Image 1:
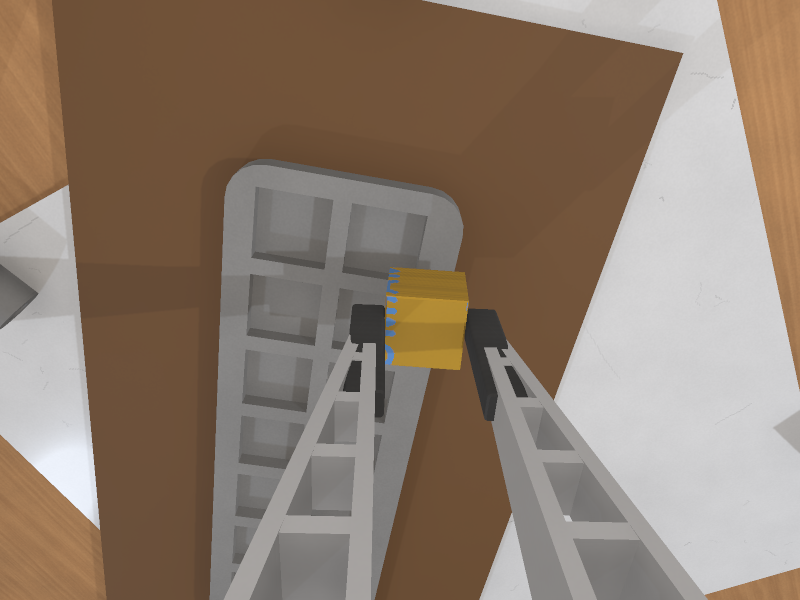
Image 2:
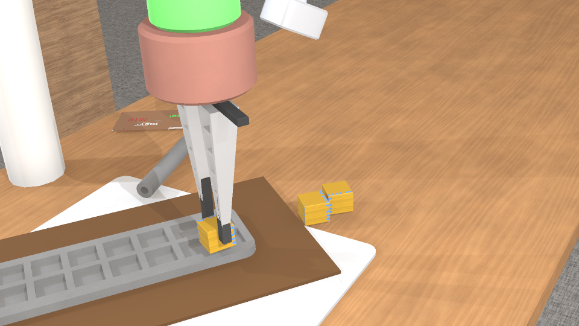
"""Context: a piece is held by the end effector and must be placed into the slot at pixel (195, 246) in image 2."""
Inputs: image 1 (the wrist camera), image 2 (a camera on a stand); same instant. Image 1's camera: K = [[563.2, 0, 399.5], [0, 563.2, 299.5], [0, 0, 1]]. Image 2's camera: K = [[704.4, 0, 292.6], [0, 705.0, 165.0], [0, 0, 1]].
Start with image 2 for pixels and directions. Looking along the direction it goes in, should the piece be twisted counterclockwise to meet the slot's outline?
No.

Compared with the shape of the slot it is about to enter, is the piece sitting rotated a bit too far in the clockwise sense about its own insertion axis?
No

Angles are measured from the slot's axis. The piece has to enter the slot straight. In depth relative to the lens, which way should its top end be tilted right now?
Toward the lens

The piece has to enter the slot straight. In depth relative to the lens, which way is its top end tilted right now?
Away from the lens

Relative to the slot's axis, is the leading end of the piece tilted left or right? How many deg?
Right, 1°

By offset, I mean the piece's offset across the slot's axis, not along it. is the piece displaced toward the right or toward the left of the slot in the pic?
toward the right

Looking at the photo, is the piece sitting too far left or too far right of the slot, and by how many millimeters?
Too far right, 18 mm

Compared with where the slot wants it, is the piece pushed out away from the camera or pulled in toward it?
Pulled in

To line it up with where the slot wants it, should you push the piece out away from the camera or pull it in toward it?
Push out

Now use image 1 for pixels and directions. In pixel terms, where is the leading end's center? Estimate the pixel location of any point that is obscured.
(424, 301)

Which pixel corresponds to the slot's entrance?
(369, 324)

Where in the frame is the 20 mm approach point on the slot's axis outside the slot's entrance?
(366, 356)

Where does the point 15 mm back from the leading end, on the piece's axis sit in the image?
(424, 325)

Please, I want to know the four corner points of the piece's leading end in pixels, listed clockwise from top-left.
(391, 267), (463, 272), (455, 334), (388, 329)

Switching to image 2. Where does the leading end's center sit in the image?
(217, 243)

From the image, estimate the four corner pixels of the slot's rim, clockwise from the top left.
(177, 243), (204, 236), (212, 250), (185, 257)

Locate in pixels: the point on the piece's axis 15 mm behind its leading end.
(215, 227)

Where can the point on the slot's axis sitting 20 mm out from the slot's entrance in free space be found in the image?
(192, 226)

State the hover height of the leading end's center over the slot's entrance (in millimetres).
8 mm

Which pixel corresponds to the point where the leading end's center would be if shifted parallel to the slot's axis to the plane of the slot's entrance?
(218, 251)

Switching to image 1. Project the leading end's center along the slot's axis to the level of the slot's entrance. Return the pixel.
(423, 290)
